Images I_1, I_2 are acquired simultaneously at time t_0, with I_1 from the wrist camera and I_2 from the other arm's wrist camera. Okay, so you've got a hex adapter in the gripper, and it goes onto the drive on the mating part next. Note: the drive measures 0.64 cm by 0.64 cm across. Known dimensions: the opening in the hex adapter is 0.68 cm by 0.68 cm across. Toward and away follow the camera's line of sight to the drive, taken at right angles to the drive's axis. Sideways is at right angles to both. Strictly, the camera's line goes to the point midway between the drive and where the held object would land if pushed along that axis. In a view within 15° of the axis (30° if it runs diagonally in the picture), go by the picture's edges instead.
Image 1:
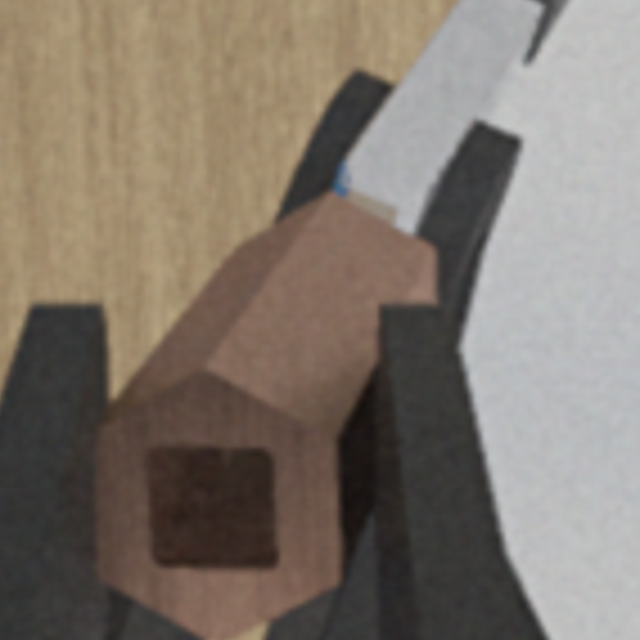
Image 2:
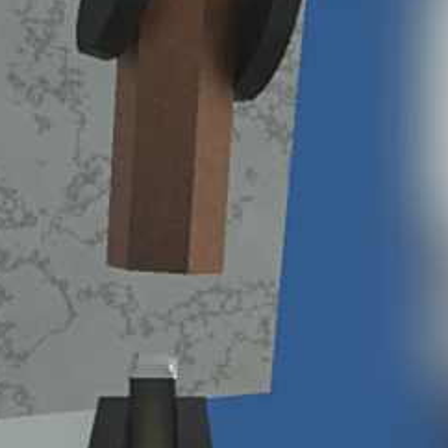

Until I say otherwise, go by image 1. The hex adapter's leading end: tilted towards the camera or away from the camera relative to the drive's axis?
away

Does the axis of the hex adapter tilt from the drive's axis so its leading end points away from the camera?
yes

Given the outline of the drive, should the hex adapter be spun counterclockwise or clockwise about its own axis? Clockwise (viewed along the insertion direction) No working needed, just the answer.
clockwise

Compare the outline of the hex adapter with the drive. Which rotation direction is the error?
Counterclockwise
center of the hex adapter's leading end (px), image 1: (337, 301)
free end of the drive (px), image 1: (366, 220)
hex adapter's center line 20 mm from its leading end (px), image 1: (277, 399)
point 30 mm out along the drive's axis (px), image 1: (220, 442)
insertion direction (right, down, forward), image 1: [0.31, -0.37, 0.88]
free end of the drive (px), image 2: (152, 359)
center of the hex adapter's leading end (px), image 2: (164, 270)
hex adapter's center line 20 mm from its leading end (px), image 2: (172, 114)
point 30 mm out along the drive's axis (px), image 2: (151, 133)
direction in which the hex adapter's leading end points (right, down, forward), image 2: [-0.06, 1.00, 0.06]
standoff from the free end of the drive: 12.1 mm
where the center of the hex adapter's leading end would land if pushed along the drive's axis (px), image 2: (164, 357)
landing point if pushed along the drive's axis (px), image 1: (389, 220)
